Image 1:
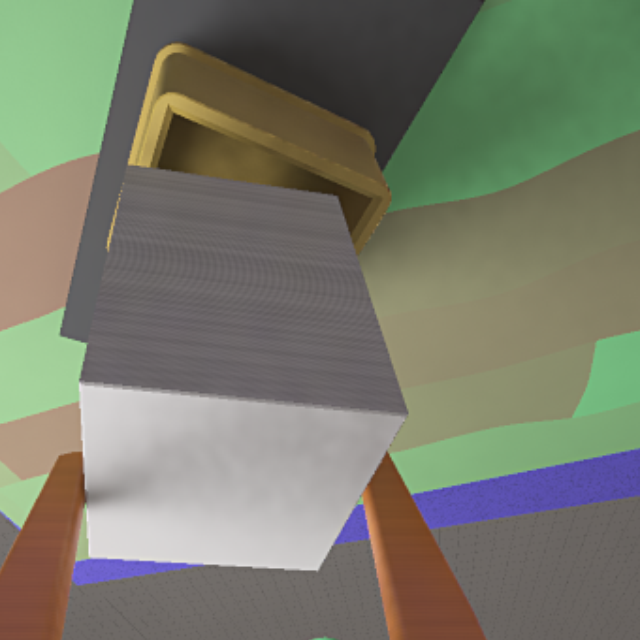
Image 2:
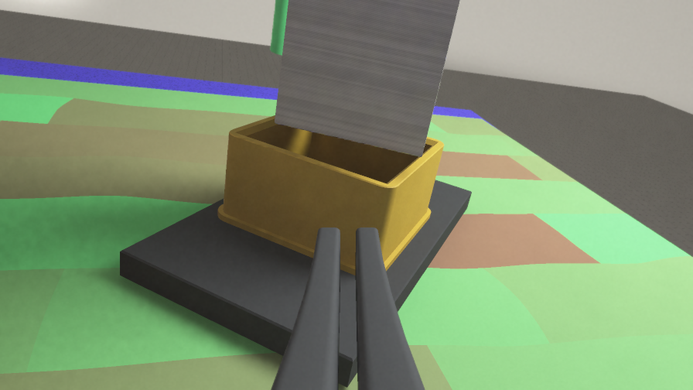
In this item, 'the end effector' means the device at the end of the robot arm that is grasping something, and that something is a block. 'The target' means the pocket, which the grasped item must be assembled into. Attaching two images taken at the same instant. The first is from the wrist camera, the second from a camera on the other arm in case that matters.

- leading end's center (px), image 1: (219, 273)
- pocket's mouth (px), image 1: (236, 256)
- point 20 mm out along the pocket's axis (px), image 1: (238, 292)
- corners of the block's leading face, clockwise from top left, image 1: (127, 163), (336, 195), (287, 355), (123, 337)
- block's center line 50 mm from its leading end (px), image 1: (221, 384)
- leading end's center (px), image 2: (360, 121)
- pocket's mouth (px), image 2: (344, 137)
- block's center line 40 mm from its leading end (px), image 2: (378, 24)
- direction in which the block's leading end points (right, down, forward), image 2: [-0.17, 0.90, 0.40]
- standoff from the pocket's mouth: 8.0 mm
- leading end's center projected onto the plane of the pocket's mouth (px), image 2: (357, 139)
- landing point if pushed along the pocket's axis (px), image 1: (218, 259)
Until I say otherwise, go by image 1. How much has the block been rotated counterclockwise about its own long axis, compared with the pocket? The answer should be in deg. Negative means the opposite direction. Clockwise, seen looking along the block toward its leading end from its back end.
+13
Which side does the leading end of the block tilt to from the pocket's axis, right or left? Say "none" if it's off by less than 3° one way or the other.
none
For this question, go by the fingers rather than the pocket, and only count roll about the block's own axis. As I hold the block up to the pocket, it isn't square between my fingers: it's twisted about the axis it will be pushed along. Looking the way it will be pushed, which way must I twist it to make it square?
Counterclockwise
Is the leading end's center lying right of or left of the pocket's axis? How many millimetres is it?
left, 5.5 mm
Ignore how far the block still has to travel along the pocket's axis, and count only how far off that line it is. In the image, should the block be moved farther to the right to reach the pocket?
Yes
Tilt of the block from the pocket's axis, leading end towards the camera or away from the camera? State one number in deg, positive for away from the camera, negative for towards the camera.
0
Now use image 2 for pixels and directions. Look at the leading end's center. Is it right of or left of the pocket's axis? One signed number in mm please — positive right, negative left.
+5.4
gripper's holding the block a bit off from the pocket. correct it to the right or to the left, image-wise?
to the left
